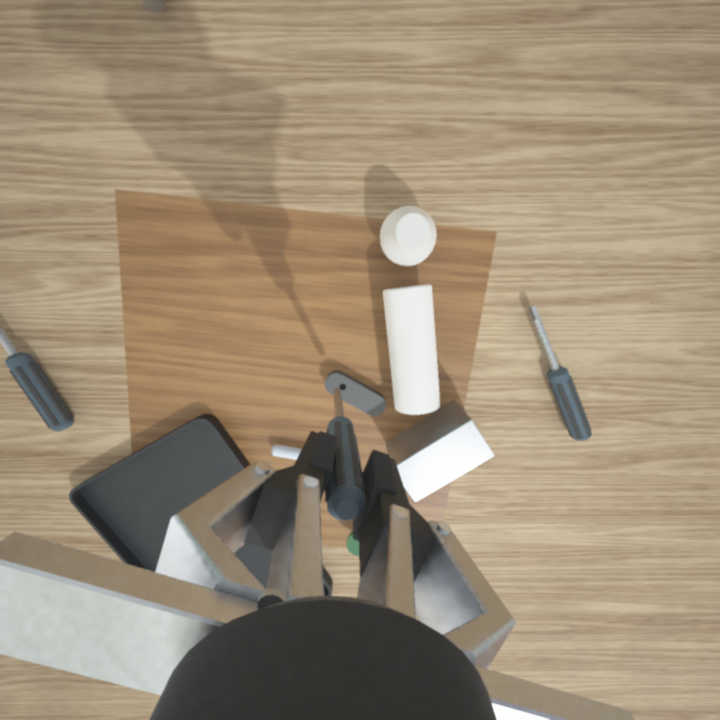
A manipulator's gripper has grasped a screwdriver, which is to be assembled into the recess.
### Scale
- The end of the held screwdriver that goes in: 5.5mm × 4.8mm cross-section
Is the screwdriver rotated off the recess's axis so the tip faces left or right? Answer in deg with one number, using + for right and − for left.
-5.7
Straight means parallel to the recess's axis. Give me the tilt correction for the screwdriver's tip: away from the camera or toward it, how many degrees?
Away from the camera, 2.1°
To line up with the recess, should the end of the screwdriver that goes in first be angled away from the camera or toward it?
away
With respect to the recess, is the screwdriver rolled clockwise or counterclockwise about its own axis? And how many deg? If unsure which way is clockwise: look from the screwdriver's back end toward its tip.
Unclear from this view: probably between 6.0 degrees clockwise and 28.0 degrees counterclockwise. I'd look again from closer, or from another side.
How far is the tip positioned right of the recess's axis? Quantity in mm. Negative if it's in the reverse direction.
-3.5
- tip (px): (337, 390)
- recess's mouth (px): (342, 386)
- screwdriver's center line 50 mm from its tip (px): (339, 423)
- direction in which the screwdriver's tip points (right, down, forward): [-0.10, -0.27, 0.96]
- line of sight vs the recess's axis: 17.8 degrees
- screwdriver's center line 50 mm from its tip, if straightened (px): (331, 419)
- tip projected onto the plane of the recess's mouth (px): (338, 385)
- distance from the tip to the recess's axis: 3.6 mm
